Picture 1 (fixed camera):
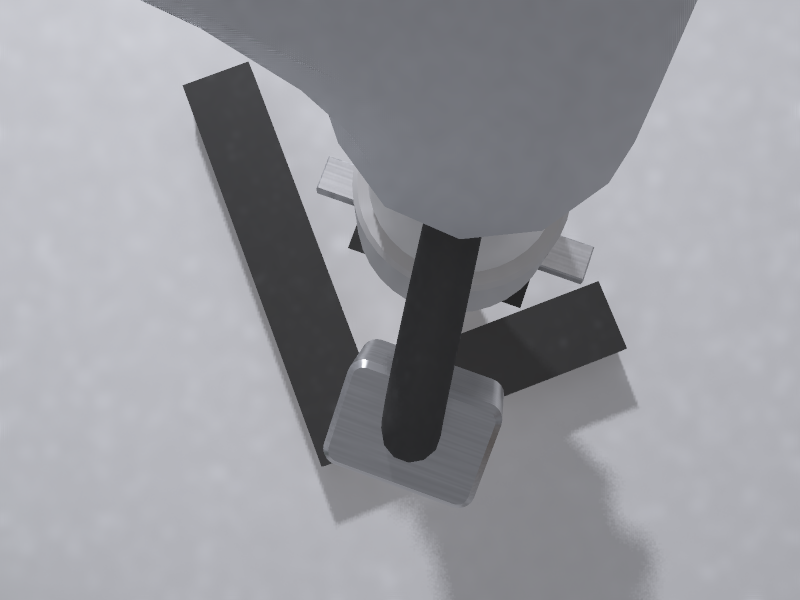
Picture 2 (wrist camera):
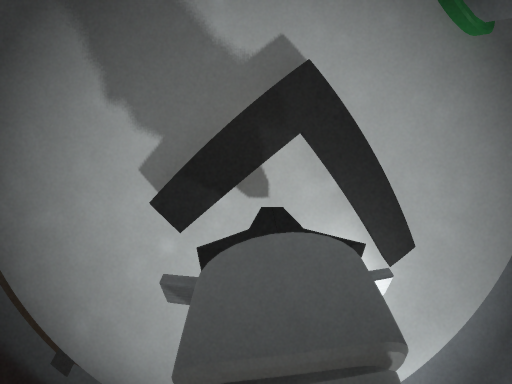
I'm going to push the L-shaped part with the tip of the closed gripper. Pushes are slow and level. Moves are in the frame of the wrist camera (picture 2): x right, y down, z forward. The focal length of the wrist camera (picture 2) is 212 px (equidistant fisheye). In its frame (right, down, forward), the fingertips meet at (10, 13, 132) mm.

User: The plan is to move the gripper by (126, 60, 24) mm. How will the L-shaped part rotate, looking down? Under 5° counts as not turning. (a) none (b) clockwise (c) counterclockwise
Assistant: a

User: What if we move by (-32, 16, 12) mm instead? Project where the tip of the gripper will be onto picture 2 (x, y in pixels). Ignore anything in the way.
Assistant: (224, 233)
